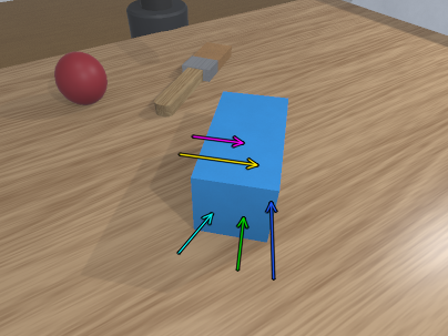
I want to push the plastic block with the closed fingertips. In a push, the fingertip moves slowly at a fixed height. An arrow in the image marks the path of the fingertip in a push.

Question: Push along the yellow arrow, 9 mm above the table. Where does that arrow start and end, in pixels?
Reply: From [179, 154] to [256, 164]

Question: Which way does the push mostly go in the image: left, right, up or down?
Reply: right

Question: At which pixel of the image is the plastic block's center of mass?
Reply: [243, 161]

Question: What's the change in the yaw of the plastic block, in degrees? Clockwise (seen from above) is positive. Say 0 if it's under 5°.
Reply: 33
